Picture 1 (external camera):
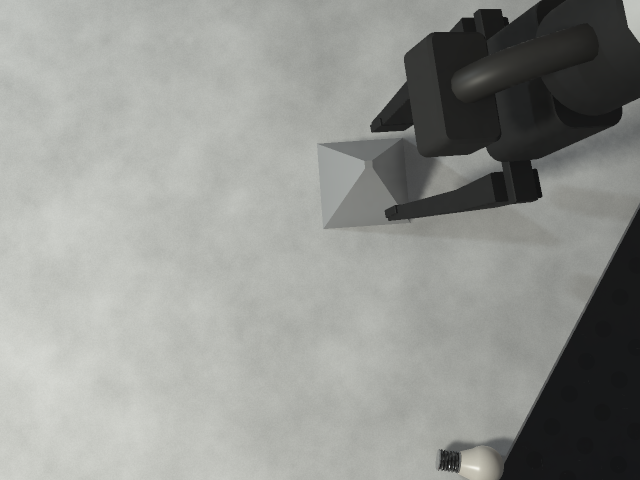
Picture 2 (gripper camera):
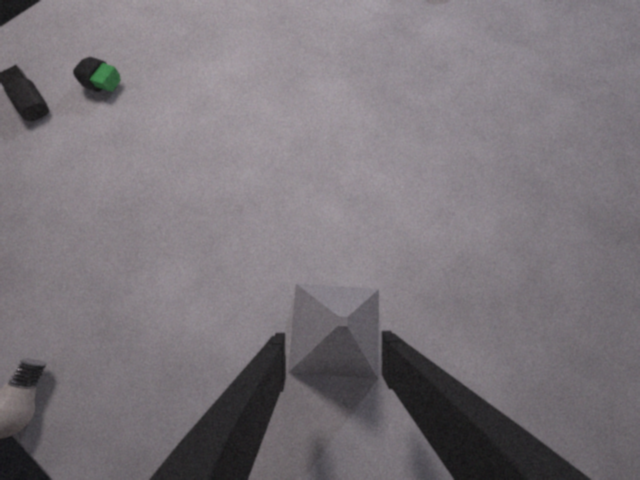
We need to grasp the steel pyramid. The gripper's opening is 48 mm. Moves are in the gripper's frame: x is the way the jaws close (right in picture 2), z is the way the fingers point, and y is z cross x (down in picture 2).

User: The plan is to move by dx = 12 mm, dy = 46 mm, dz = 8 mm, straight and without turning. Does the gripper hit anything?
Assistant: No
